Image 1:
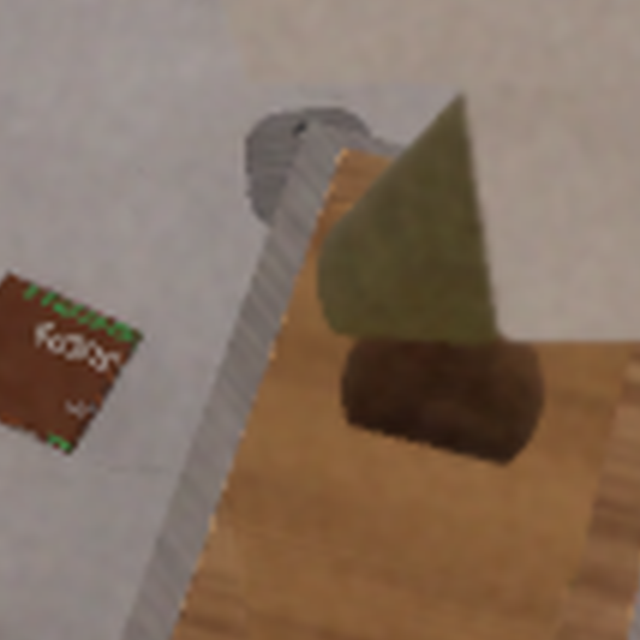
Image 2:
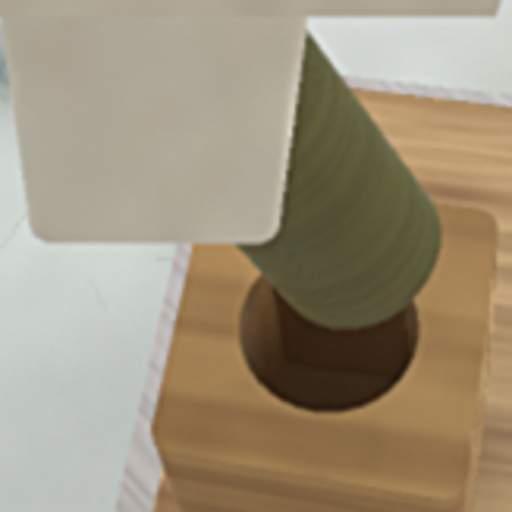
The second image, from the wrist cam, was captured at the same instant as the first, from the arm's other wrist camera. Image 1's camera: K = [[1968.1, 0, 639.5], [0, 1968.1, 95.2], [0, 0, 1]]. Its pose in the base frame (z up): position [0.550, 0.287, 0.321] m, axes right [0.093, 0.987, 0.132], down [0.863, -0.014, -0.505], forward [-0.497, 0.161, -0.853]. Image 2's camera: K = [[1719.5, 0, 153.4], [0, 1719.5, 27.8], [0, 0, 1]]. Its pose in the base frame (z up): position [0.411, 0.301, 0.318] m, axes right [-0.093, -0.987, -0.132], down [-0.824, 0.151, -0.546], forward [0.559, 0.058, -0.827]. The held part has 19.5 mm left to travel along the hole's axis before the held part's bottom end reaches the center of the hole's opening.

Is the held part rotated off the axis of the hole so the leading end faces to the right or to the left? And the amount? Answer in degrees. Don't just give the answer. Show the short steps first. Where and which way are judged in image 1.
Leading end at (410, 286)
10 mm back along its center line: (457, 244)
If it were straight, that would be at (414, 231)
The difference has a component of 43.8 px to the right
At about 12.95 px/mm, that's 43.8 / 12.95 = 3.4 mm
Its tail end leans asin(3.4 / 10) = 20° that way, so its leading end points to the left
Answer: 20 degrees left
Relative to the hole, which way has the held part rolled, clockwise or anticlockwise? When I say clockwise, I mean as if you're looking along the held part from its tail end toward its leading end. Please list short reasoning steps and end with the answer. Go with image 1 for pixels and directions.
Across its leading end, its midline runs from (407, 214) to (414, 360)
Matched to the hole, that would run from (431, 220) to (389, 355)
So it's rolled about 20° anticlockwise
Answer: anticlockwise
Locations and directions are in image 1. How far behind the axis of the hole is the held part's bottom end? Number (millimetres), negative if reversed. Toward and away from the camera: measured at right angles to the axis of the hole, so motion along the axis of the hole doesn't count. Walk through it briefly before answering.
Image 1: leading end at (410, 286), hole at (443, 388)
Image 2: leading end at (357, 247), hole at (328, 326)
Let g be the gap along the axis, d the offset away from image 1's camera, and s the offset to the right in image 1
s ≈ -3.6 mm
In image 1 it looks 7.9 mm out along the axis: 0.38 g + 0.93 d + 0.02 s = 7.9
In image 2 it looks 6.8 mm out along the axis: 0.4 g - 0.91 d + 0.08 s = 6.8
Solving: g = 19.3 mm, d = 0.7 mm
Answer: 0.7
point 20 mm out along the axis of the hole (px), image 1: (454, 295)
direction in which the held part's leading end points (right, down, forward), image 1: [-0.46, 0.40, 0.80]
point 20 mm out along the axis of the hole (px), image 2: (317, 239)
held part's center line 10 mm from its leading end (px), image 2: (315, 196)
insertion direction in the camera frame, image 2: [0.13, 0.55, 0.83]
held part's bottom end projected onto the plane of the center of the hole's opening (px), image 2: (364, 332)
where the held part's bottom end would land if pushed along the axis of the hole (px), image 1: (403, 377)
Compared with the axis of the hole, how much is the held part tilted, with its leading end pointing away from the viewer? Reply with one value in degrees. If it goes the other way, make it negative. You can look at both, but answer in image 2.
-4
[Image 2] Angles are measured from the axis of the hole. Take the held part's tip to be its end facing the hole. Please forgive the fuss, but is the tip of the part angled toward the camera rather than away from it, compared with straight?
Yes
